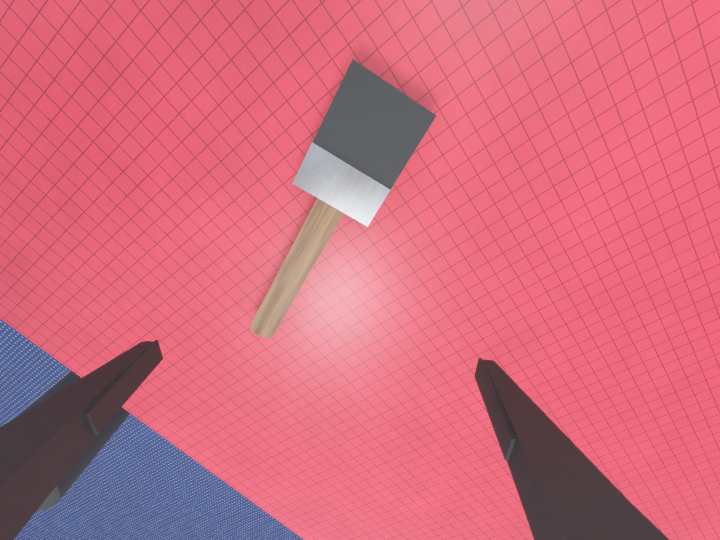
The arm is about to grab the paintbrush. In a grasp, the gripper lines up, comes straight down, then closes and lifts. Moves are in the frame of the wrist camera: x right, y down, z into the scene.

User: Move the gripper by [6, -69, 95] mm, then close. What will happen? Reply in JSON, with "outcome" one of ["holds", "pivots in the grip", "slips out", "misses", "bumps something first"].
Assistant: {"outcome": "holds"}

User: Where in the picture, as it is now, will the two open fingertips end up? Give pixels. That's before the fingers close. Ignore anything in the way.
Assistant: [263, 200] and [431, 207]
